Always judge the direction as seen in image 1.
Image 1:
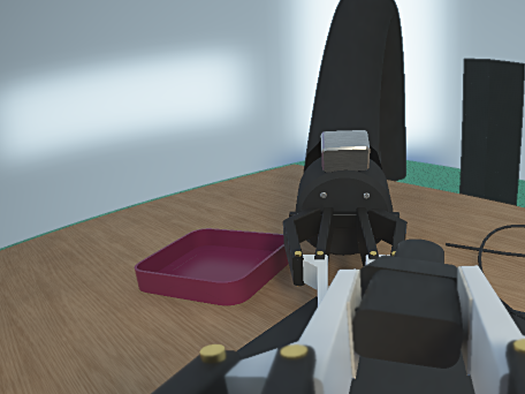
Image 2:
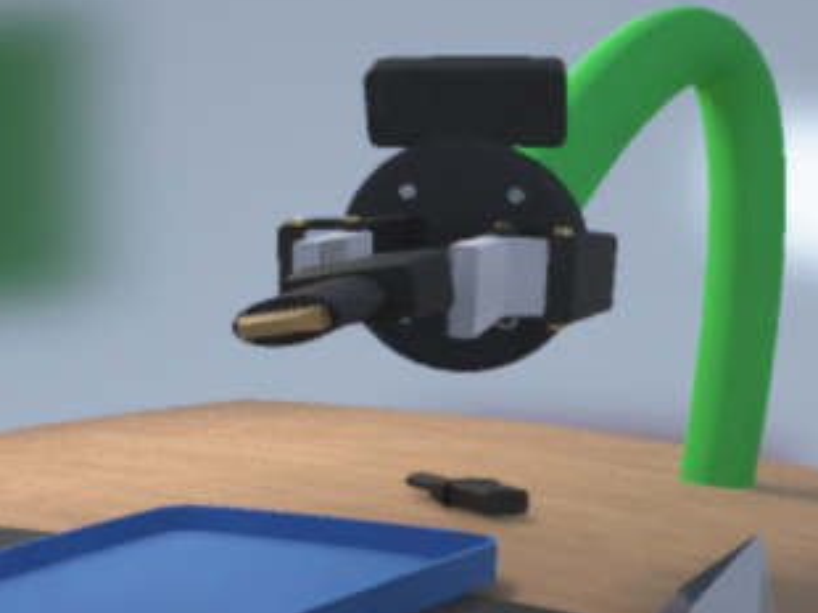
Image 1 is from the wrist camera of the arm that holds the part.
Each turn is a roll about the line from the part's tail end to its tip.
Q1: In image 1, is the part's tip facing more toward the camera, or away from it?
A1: away
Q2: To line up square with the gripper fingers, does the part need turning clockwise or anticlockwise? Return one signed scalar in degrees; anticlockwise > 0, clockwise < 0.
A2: +8.8
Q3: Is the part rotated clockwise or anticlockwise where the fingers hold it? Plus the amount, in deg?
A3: 8.8° clockwise
